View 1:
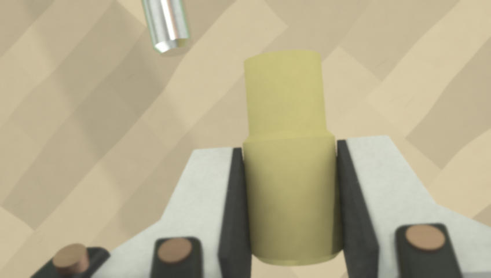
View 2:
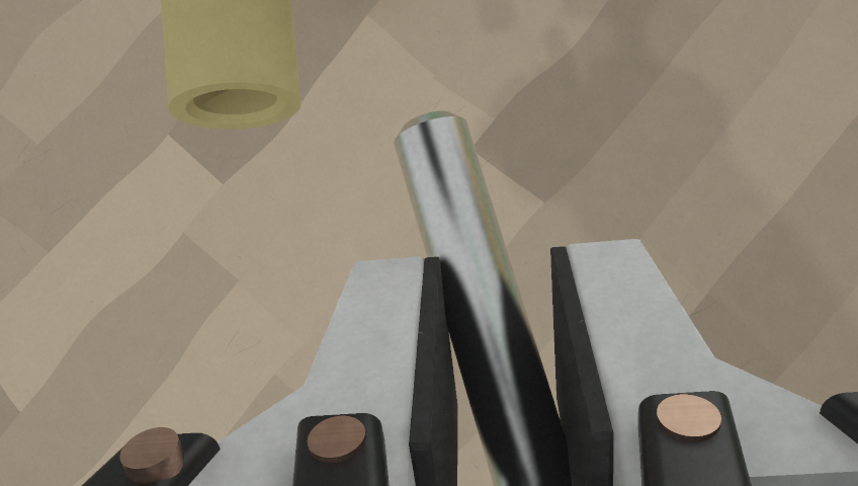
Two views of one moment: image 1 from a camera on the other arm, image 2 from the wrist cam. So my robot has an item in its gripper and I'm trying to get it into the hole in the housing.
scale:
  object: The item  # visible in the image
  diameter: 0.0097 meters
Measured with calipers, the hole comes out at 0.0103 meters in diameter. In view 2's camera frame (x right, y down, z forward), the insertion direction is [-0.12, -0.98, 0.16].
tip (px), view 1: [175, 52]
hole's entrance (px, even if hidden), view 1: [281, 59]
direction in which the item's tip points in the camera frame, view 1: [0.23, 0.97, -0.04]
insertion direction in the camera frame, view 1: [0.08, 1.00, -0.03]
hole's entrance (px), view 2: [236, 107]
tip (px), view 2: [427, 122]
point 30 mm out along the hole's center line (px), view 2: [255, 344]
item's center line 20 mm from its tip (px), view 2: [472, 272]
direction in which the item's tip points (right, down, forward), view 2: [-0.28, -0.94, 0.18]
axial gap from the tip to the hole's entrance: 4.6 mm
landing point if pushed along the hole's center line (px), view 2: [422, 88]
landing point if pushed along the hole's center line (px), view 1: [176, 72]
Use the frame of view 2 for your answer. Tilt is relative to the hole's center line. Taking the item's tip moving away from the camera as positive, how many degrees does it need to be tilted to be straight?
-2.2°
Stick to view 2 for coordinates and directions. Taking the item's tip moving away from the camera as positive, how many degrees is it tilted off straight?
2.2°
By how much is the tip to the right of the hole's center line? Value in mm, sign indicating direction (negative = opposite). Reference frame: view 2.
23.8
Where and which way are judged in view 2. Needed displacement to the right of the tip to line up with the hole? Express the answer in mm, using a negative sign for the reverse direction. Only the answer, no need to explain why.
-23.8
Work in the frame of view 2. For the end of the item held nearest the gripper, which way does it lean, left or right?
right
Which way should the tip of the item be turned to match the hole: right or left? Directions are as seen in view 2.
Right
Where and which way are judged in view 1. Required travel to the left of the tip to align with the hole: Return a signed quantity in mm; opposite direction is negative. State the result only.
-23.1
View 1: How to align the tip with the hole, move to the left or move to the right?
right
